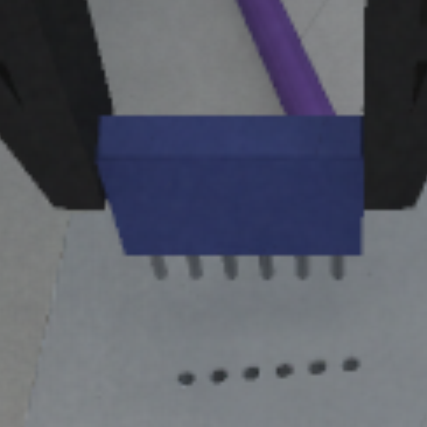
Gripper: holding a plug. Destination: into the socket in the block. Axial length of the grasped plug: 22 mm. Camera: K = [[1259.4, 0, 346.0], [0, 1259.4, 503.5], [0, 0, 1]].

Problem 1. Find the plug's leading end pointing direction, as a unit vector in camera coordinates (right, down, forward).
[0.00, 0.35, 0.94]

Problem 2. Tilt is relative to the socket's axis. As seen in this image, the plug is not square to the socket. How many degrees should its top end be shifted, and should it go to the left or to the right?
3 degrees, to the left

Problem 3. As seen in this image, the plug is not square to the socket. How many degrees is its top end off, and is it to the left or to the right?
3 degrees, to the right

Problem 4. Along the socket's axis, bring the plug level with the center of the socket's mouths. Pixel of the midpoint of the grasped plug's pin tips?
(270, 354)

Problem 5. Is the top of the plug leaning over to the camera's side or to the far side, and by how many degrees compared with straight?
To the camera's side, 18 degrees.

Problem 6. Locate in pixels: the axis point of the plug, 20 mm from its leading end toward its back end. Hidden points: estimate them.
(232, 148)

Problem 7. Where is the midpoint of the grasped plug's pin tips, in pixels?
(249, 273)

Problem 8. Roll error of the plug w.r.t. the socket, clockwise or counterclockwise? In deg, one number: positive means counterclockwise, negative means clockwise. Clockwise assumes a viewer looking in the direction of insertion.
0

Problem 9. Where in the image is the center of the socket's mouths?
(267, 371)

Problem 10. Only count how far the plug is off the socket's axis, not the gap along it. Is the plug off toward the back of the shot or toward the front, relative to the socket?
Toward the back

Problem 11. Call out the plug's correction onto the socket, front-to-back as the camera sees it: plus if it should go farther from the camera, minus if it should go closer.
-2.2 mm

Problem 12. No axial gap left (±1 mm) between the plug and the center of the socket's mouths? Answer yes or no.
no

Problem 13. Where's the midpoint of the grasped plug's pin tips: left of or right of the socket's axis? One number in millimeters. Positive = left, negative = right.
-0.8

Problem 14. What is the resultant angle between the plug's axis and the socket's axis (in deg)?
18°
